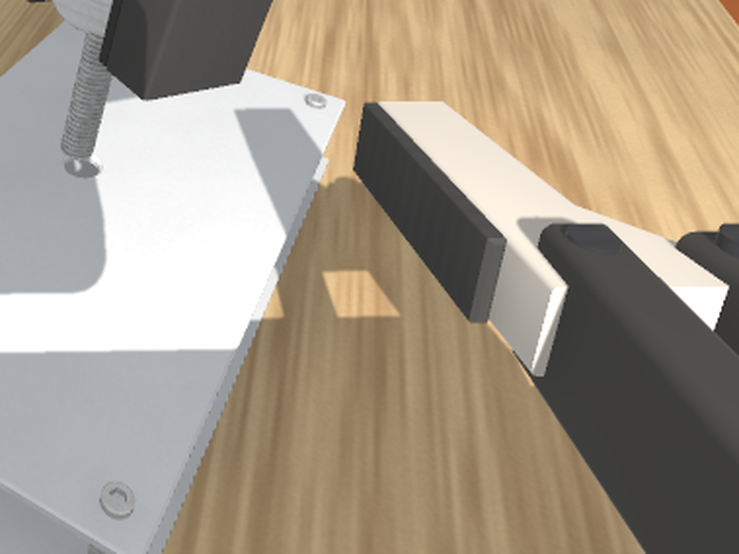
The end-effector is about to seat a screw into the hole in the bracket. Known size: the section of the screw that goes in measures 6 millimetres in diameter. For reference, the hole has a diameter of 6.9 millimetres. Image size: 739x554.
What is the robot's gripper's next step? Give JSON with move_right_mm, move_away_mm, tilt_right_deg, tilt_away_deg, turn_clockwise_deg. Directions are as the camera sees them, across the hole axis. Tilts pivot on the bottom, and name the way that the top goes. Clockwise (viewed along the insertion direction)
{"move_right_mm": 1.4, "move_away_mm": 11.9, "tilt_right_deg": -6, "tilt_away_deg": -4, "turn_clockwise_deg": 0}
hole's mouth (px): [82, 164]
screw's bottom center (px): [76, 150]
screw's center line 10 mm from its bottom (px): [87, 102]
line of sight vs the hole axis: 52°
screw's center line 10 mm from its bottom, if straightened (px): [82, 103]
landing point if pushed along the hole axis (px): [70, 203]
